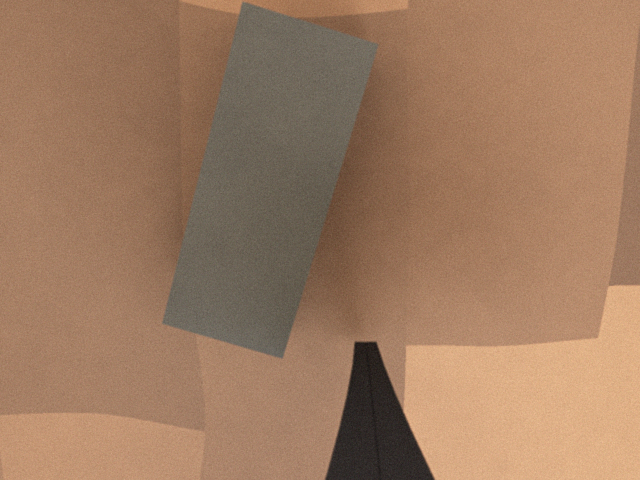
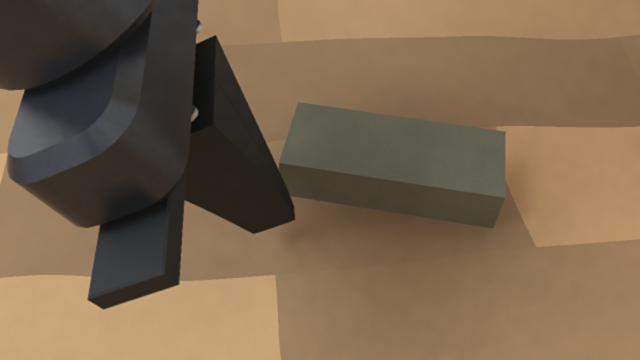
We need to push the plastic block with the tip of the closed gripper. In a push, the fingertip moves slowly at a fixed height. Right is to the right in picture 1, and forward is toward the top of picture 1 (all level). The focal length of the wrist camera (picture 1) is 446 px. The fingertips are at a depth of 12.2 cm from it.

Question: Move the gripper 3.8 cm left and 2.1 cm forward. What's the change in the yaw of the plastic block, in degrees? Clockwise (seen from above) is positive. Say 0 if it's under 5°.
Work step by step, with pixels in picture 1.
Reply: The push goes from [363, 359] to [224, 285].
In picture 1, it goes mostly left.
The center of mass is at [269, 189].
The push's line passes below the center of mass.
Pushing left, below the center of mass, turns it clockwise.
Answer: 26
